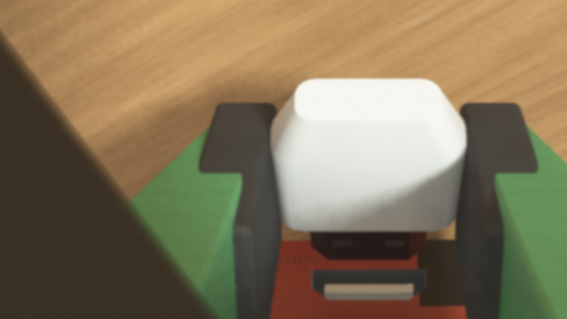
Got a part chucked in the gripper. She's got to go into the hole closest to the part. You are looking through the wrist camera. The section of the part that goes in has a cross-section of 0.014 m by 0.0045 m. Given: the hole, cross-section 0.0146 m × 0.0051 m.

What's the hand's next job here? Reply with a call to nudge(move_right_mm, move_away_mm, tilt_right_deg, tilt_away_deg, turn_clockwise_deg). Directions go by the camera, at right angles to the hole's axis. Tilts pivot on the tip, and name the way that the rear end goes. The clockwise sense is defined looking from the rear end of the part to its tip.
nudge(0.0, 0.2, 0, 16, 0)
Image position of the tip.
[368, 244]
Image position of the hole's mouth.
[368, 284]
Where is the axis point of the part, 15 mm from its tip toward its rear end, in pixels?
[368, 177]
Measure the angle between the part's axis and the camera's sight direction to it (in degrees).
29.0
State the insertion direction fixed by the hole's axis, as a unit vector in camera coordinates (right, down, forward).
[0.01, 0.83, 0.56]
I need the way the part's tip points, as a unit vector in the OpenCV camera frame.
[0.00, 0.65, 0.76]
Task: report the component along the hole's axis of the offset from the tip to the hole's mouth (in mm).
7.2
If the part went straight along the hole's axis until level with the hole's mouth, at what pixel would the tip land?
[368, 285]
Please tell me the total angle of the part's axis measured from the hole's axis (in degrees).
15.6
